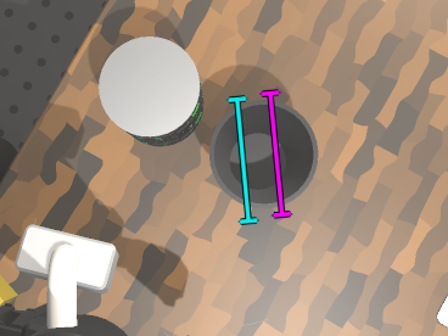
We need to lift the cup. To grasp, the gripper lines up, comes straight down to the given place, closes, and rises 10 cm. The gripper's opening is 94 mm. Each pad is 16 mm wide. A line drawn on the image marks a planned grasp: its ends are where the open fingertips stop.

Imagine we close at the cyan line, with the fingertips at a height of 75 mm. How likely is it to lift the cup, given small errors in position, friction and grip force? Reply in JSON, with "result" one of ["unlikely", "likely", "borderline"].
{"result": "likely"}
